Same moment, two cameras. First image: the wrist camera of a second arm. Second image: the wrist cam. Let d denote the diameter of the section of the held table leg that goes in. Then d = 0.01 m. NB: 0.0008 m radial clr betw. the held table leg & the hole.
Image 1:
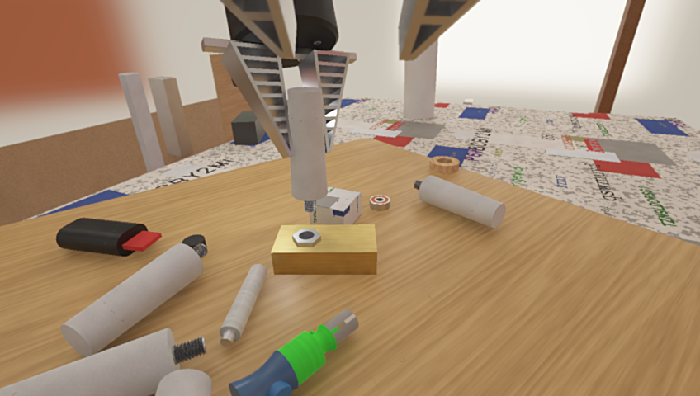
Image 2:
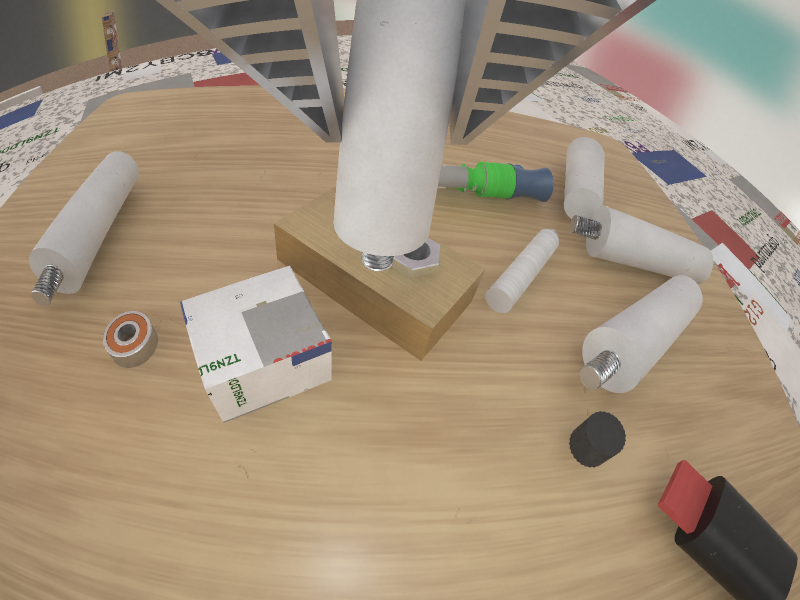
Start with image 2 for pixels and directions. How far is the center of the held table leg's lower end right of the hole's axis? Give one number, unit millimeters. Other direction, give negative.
-11.6

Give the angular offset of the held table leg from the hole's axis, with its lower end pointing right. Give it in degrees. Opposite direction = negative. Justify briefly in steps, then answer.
Lower end at (377, 261)
50 mm back along its center line: (397, 108)
If it were straight, that would be at (400, 111)
The difference has a component of 4.1 px left
At about 4.23 px/mm, that's 4.1 / 4.23 = 1.0 mm
Its upper end leans asin(1.0 / 50) = 1° that way, so its lower end points right
Answer: +1

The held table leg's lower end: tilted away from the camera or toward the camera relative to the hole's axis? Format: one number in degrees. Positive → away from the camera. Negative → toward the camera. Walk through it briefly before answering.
If it were straight, the held table leg would be seen about 46° from end-on
It's seen about 47° from end-on
Its upper end leans 47 - 46 = 1° away from the camera, so its lower end points toward the camera
Answer: -1

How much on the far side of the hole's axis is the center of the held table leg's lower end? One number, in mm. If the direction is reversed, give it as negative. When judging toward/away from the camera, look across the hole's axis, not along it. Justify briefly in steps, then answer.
Image 2: lower end at (377, 261), hole at (415, 249)
Image 1: lower end at (310, 209), hole at (306, 235)
Let g be the gap along the axis, d the offset away from image 2's camera, and s the offset to the right in image 2
s ≈ -11.6 mm
In image 2 it looks -6.3 mm out along the axis: 0.75 g + 0.66 d + 0.03 s = -6.3
In image 1 it looks 19.5 mm out along the axis: 0.85 g - 0.5 d - 0.17 s = 19.5
Solving: g = 9.2 mm, d = -19.4 mm
Answer: -19.4
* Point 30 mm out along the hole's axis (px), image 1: (303, 198)
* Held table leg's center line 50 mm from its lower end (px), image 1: (307, 148)
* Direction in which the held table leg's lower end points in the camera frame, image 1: [-0.01, 0.89, 0.45]
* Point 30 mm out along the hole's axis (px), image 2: (431, 179)
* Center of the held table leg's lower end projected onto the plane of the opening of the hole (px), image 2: (374, 281)
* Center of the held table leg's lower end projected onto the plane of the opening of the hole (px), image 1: (311, 219)

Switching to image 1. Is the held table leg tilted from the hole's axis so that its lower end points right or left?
Left

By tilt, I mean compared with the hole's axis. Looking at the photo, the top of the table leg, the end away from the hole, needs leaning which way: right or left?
left
